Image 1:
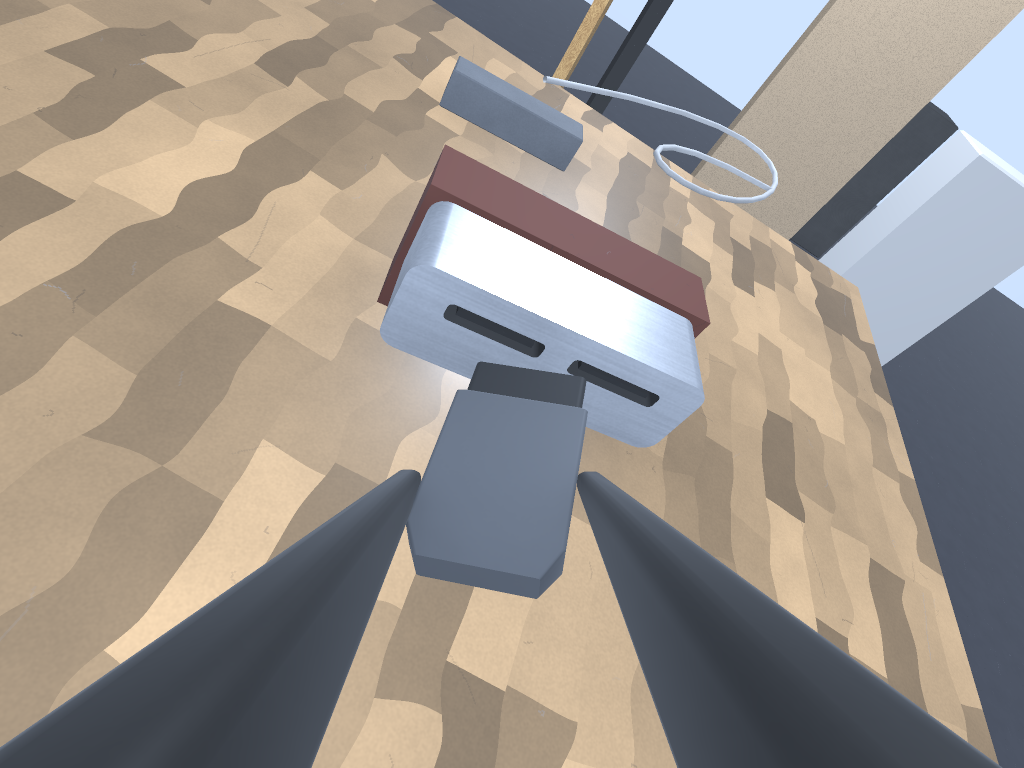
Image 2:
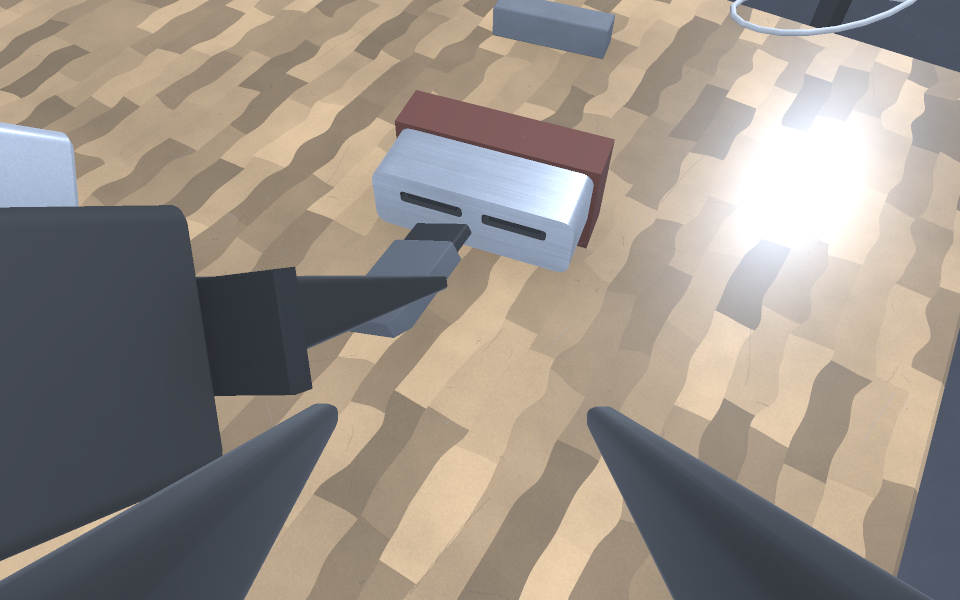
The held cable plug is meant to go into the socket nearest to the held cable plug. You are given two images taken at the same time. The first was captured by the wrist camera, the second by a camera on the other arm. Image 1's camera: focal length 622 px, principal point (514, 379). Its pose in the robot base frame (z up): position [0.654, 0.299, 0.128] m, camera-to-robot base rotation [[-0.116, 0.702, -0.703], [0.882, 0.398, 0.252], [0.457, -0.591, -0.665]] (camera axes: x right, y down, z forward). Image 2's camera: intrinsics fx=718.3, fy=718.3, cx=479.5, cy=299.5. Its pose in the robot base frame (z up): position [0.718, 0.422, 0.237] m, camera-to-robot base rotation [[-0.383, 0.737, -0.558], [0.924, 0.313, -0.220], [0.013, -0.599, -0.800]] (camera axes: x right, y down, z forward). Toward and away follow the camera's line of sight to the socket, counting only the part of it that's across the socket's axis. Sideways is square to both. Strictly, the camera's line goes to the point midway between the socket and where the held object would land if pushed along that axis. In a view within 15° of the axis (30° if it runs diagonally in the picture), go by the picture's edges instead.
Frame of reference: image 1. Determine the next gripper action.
Tilt the held cable plug's back end 7° right and 3° to the far side, pivoting on its leading end. Twist it 26° clockwise, as seen from its back end. Move the held cable plug 9.9 mm left and 2.5 mm to the near side. Then slide it straight in.
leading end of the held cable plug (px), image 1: (530, 376)
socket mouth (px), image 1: (495, 331)
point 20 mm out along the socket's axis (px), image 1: (485, 391)
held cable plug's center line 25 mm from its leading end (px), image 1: (509, 455)
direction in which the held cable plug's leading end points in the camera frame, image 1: [0.20, -0.66, 0.73]
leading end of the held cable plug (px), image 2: (443, 228)
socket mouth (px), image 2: (430, 204)
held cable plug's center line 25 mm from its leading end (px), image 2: (409, 272)
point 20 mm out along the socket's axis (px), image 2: (410, 239)
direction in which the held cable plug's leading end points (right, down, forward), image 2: [0.47, -0.70, 0.54]
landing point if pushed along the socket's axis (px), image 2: (454, 208)
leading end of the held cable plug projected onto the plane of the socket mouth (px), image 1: (533, 344)
